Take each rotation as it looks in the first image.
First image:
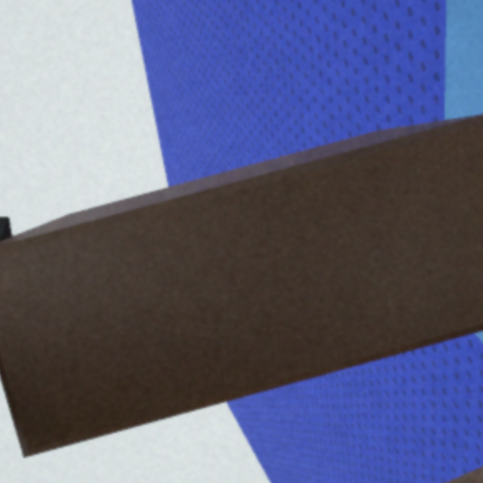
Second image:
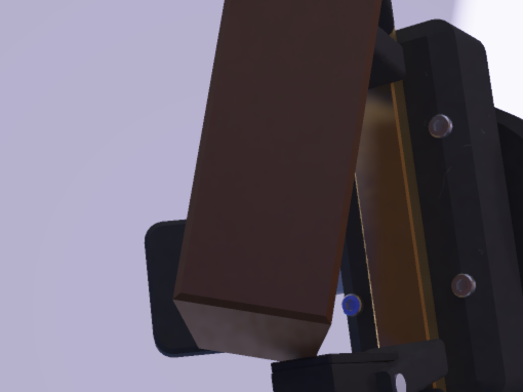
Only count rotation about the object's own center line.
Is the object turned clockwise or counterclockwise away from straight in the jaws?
counterclockwise
